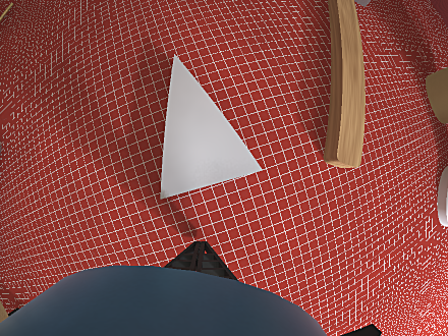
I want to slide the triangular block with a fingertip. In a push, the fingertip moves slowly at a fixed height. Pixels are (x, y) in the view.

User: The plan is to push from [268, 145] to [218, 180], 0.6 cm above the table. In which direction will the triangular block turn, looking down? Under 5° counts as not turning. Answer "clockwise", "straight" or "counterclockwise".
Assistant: clockwise
